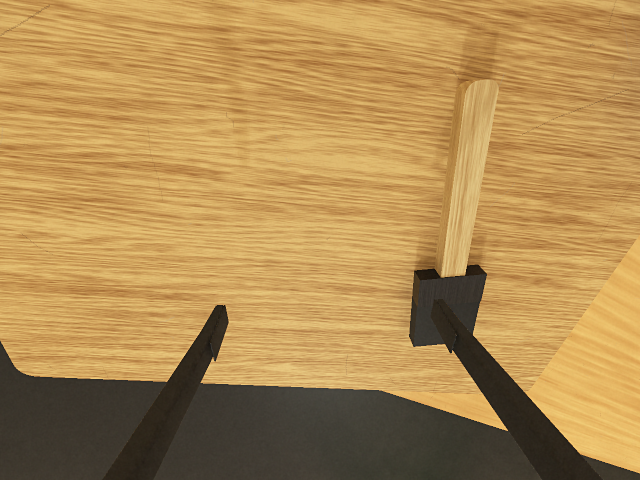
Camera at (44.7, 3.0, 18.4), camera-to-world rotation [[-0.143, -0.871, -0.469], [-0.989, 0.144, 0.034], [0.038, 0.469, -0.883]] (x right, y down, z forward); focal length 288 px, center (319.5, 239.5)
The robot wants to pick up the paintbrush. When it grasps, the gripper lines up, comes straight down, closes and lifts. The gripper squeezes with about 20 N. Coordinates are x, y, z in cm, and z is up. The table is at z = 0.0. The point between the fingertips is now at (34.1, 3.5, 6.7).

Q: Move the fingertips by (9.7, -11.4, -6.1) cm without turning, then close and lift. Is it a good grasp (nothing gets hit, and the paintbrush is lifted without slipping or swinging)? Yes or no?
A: No

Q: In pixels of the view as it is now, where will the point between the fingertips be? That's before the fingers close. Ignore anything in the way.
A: (506, 72)

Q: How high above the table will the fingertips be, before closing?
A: 0.5 cm
